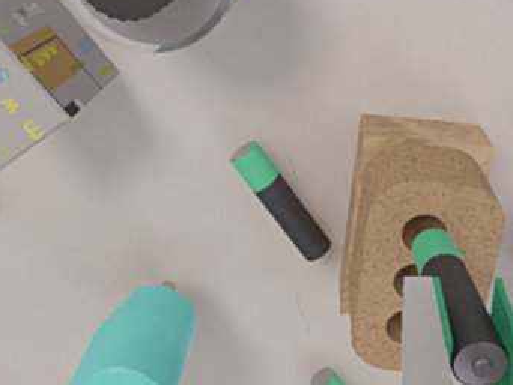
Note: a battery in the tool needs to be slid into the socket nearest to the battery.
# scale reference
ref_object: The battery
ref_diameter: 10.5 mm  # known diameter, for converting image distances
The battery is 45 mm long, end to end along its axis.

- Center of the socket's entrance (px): [424, 234]
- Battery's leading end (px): [433, 247]
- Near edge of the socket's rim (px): [418, 214]
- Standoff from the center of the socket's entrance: 7.9 mm
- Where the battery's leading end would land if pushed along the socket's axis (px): [428, 230]
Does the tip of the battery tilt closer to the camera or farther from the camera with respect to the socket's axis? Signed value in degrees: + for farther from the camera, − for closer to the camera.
5
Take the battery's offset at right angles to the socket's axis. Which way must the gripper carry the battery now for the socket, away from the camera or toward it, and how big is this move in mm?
Away from the camera, 0.8 mm.
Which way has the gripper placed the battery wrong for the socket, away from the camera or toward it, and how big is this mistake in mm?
Toward the camera, 0.8 mm.
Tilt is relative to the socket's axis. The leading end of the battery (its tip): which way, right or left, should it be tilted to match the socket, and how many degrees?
Right, 3°
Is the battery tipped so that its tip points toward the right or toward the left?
Its tip points toward the left.
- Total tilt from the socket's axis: 6°
